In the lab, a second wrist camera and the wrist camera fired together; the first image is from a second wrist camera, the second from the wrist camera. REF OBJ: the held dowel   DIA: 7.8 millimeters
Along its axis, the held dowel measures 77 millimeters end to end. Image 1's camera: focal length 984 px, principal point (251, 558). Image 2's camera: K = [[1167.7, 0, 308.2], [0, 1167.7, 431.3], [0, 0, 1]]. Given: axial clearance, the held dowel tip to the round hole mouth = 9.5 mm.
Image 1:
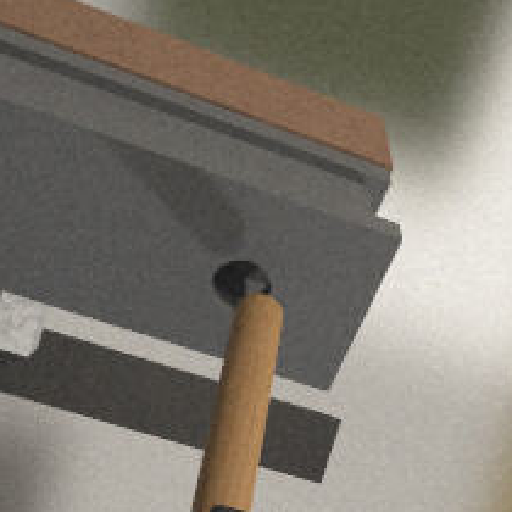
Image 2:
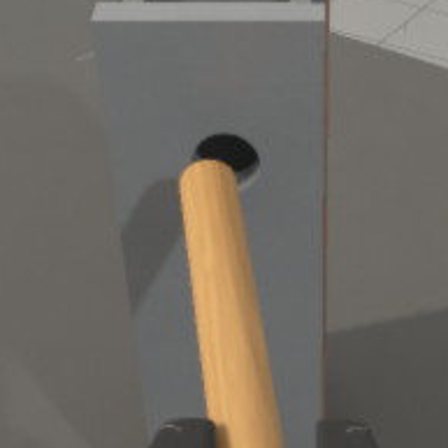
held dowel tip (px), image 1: (258, 313)
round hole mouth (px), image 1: (240, 287)
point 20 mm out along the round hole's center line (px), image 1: (237, 354)
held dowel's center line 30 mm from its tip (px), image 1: (232, 449)
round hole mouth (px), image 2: (226, 163)
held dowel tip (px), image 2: (208, 183)
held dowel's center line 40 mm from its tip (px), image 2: (239, 390)
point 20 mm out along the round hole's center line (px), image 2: (216, 244)
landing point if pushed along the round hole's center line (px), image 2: (213, 147)
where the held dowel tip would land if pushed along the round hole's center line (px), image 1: (259, 283)

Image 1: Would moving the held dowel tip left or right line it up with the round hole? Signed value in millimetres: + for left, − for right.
+3.1

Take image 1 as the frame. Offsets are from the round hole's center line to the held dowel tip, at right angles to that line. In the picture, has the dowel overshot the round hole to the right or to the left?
It has overshot to the right.

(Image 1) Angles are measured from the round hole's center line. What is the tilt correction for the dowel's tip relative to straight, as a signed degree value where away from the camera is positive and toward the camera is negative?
+8°

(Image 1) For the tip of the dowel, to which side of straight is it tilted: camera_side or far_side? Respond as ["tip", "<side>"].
["tip", "camera_side"]

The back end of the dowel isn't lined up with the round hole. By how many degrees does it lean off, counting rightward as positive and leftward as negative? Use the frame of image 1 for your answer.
-6°

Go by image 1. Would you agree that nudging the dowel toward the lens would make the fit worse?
Yes

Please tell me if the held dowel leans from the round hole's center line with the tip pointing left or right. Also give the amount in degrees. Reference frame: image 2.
left, 10°
